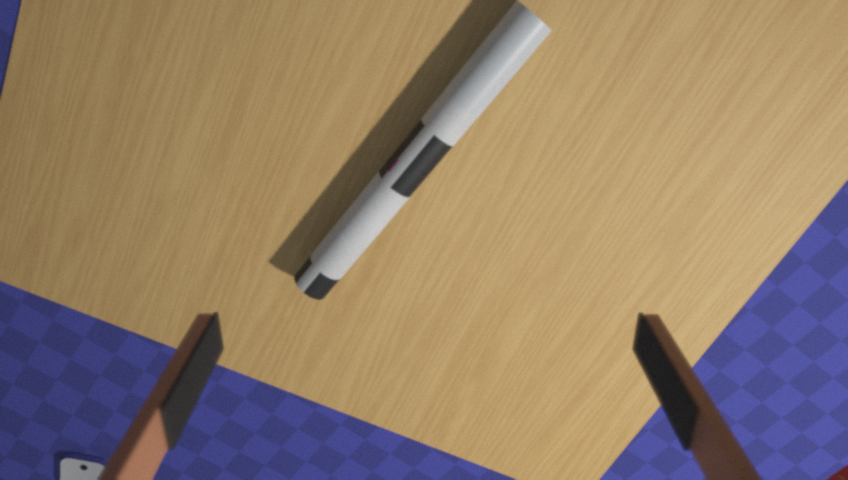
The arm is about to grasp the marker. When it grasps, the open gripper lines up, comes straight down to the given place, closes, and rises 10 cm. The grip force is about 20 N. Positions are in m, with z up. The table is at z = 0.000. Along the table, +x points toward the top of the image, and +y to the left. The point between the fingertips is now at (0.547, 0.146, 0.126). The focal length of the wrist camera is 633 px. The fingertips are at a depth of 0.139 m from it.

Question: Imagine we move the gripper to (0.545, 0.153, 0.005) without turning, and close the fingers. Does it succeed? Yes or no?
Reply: Yes

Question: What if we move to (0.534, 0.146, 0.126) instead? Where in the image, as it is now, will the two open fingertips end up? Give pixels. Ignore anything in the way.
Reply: (230, 381) and (626, 381)

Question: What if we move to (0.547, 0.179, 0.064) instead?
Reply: (173, 219) and (468, 219)
